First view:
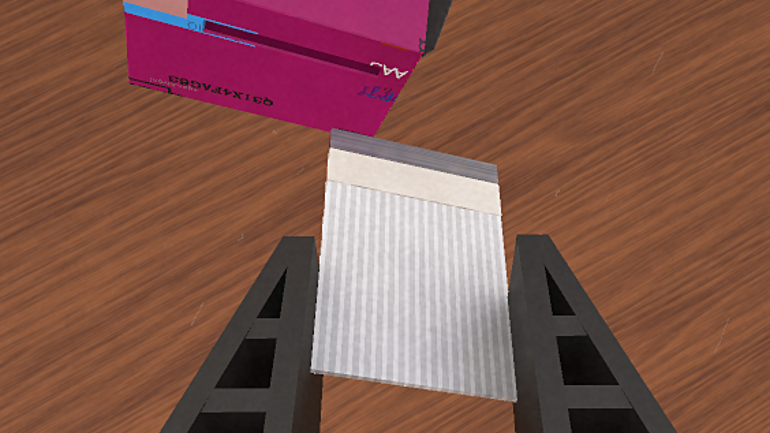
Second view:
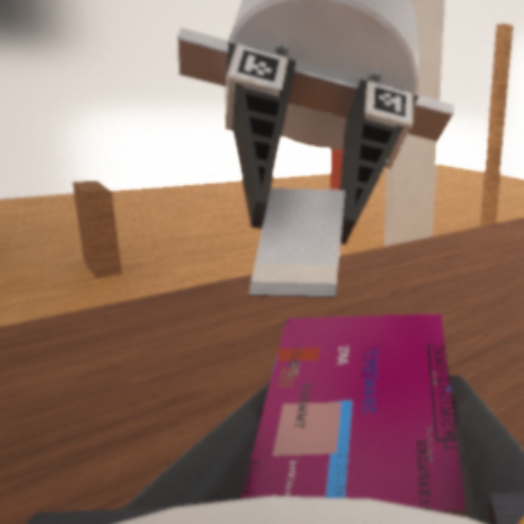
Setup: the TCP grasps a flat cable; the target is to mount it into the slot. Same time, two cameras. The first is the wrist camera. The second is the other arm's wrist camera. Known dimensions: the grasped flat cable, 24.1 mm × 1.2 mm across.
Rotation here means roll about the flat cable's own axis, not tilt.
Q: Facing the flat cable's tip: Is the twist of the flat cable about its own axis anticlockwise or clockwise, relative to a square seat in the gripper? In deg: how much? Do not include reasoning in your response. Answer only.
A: 16° anticlockwise
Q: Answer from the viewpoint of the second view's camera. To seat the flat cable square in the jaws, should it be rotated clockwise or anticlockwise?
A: Clockwise
